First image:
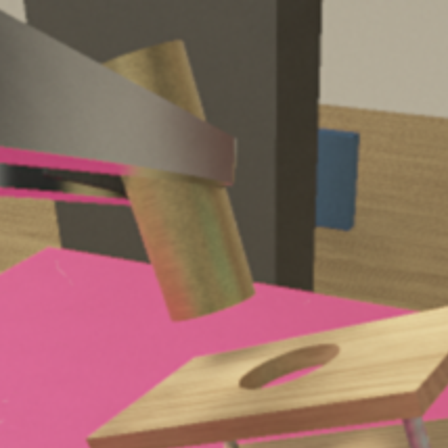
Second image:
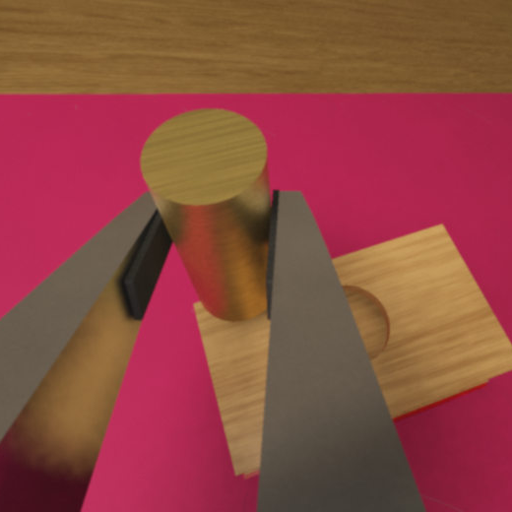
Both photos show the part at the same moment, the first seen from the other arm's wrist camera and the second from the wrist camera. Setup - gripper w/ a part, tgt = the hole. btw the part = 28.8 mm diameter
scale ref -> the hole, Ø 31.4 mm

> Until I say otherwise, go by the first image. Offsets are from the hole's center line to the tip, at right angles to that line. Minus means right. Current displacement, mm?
15.6 mm
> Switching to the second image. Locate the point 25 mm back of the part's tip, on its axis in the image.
(228, 249)
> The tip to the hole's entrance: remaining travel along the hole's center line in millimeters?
16.1 mm
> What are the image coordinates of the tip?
(237, 283)
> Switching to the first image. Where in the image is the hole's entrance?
(288, 365)
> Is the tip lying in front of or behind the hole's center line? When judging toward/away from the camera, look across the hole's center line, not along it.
Behind
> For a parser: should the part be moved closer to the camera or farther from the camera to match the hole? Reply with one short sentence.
It should be moved closer to the camera.
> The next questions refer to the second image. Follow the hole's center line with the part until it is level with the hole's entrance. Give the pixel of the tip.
(241, 298)
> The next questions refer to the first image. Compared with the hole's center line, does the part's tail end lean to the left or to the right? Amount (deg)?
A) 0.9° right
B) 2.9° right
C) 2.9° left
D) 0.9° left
B
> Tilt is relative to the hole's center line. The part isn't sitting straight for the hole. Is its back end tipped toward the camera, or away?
Away
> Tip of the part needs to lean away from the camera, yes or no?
Yes
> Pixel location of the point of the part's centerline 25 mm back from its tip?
(187, 225)
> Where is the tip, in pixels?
(213, 306)
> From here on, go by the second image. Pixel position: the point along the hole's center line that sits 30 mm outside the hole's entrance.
(358, 297)
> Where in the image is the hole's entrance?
(348, 324)
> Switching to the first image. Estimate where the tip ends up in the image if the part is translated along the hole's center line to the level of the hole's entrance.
(230, 354)
